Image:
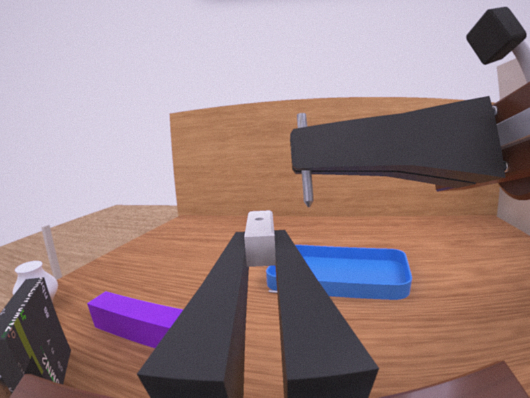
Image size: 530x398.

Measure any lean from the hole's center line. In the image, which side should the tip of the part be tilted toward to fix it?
Left

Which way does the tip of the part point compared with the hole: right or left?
Right

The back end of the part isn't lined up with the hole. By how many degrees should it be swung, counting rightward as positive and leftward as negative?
+2°

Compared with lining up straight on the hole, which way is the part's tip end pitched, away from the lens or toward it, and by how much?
Toward the lens, 19°

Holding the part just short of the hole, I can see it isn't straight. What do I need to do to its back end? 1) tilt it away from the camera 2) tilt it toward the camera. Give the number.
2

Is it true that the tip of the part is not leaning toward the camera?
No

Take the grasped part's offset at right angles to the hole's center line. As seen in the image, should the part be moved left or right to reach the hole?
Left

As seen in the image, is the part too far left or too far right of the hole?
Too far right

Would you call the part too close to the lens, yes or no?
Yes

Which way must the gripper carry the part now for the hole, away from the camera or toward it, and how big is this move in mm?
Away from the camera, 18.0 mm.

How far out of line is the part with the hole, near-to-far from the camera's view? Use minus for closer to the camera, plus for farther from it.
-18.0 mm
